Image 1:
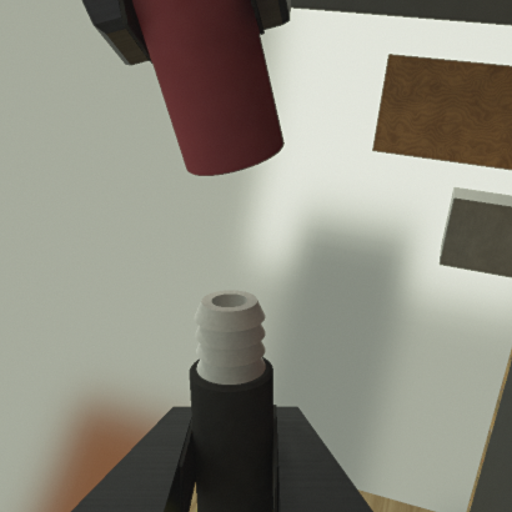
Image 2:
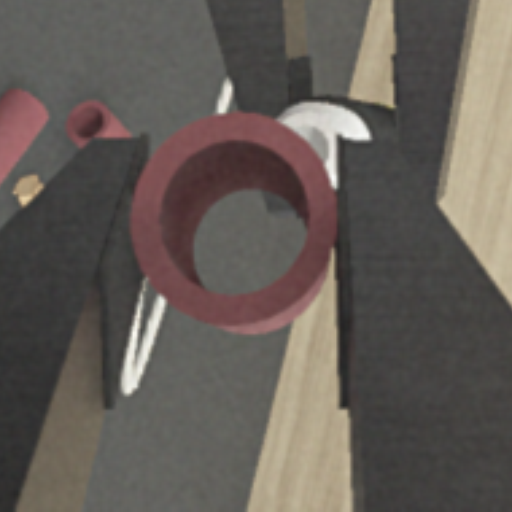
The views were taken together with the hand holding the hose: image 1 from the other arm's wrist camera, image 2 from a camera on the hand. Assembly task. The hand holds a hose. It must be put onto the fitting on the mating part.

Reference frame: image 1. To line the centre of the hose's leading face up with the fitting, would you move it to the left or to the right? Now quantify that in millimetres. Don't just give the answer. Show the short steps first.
Leading end at [235, 156], fitting at [229, 300]
Gap along the axis ≈ 22.2 mm
Pushed straight on, it lands at [238, 278]
Its miss has a component of 9.4 px to the right
Scale that way ≈ 5.67 px/mm
Offset = 9.4 / 5.67 = 1.7 mm
So: left, 1.7 mm
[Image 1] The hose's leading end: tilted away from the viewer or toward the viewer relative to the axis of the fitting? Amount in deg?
away, 8°
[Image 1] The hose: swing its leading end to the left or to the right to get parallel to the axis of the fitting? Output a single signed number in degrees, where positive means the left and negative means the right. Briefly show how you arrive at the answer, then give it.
Leading end at [235, 156]
20 mm back along its center line: [201, 31]
If it were straight, that would be at [232, 27]
The difference has a component of 31.1 px to the left
At about 6.45 px/mm, that's 31.1 / 6.45 = 4.8 mm
Its rear end leans asin(4.8 / 20) = 14° that way, so its leading end points to the right
So: 14
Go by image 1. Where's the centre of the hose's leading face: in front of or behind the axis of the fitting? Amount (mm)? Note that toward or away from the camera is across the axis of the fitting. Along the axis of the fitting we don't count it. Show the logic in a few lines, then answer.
Image 1: leading end at [235, 156], fitting at [229, 300]
Image 2: leading end at [251, 248], fitting at [306, 149]
Let g be the gap along the axis, d the offset away from image 1's camera, and s the offset to the right in image 1
s ≈ 1.7 mm
In image 1 it looks 24.5 mm out along the axis: 0.93 g + 0.38 d = 24.5
In image 2 it looks 10.5 mm across the axis (down is positive): 0.99 d + 0.1 s = 10.5
Solving: g = 22.1 mm, d = 10.4 mm
So: behind, 10.4 mm
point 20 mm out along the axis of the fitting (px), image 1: [225, 181]
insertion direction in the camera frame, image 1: [0.00, 0.93, 0.38]
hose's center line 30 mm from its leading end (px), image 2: [236, 219]
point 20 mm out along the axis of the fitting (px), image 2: [264, 149]
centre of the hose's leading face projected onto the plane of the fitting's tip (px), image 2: [300, 235]
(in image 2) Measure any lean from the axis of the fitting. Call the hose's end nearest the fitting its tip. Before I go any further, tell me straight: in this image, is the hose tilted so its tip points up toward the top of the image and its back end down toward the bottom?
No
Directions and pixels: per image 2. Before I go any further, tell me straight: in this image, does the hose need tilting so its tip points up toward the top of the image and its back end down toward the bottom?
Yes
